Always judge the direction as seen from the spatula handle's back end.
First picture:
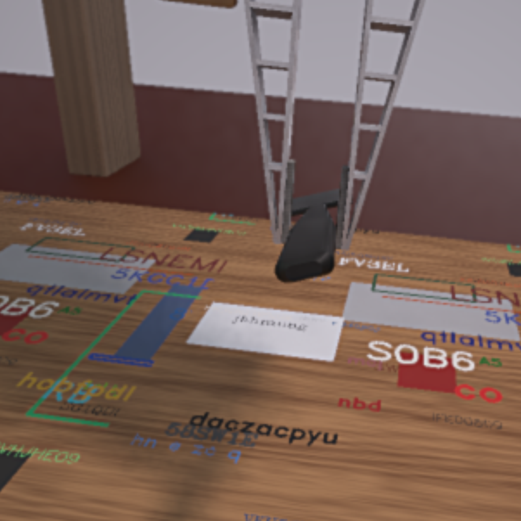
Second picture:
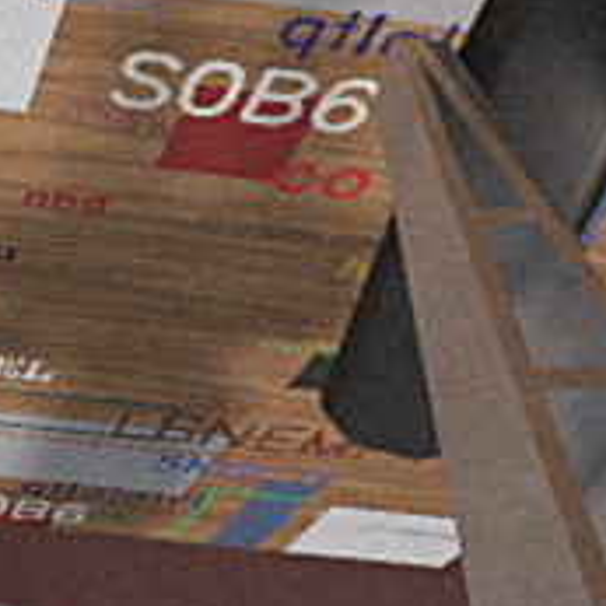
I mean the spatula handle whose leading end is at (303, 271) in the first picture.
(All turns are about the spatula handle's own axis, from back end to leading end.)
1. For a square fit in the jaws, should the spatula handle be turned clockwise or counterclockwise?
counterclockwise

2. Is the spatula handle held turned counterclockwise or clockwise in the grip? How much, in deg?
clockwise, 18°
